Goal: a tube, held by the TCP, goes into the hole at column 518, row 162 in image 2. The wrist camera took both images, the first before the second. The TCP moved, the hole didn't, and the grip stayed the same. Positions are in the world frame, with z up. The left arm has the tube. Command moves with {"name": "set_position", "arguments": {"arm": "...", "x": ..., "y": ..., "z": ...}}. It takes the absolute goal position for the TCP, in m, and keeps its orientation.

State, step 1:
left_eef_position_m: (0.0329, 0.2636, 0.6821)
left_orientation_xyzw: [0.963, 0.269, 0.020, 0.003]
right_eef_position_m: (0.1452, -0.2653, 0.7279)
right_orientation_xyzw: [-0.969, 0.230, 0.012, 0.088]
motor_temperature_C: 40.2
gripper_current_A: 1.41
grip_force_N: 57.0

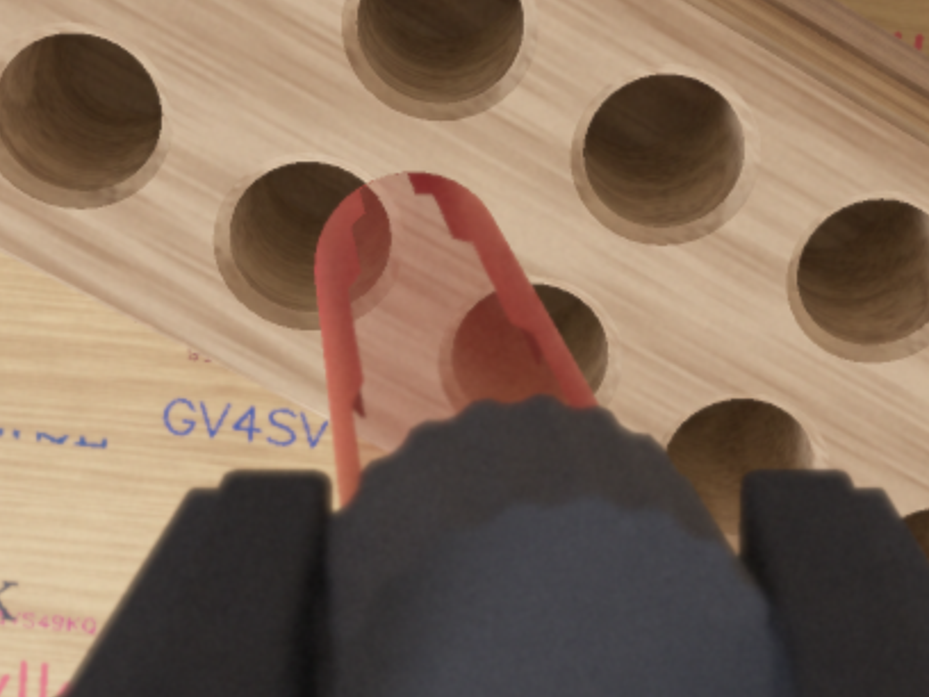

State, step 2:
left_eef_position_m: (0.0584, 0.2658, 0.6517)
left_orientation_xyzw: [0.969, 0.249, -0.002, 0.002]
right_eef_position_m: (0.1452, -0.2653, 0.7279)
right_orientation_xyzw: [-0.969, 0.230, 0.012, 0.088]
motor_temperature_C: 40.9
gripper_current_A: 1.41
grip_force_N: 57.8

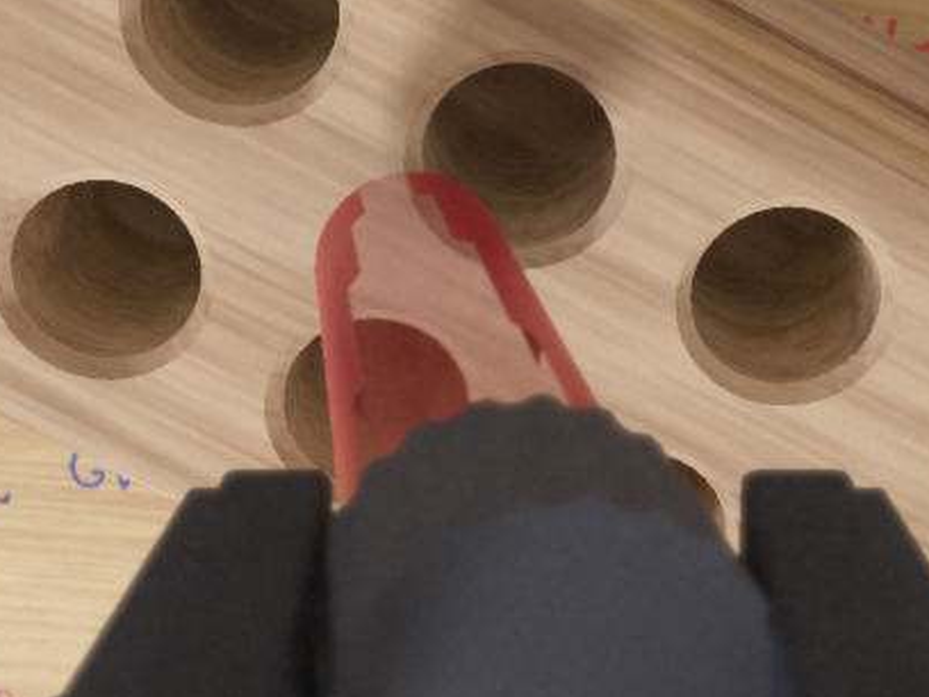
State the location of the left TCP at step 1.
(0.0329, 0.2636, 0.6821)

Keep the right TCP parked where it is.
{"name": "set_position", "arguments": {"arm": "right", "x": 0.1452, "y": -0.2653, "z": 0.7279}}
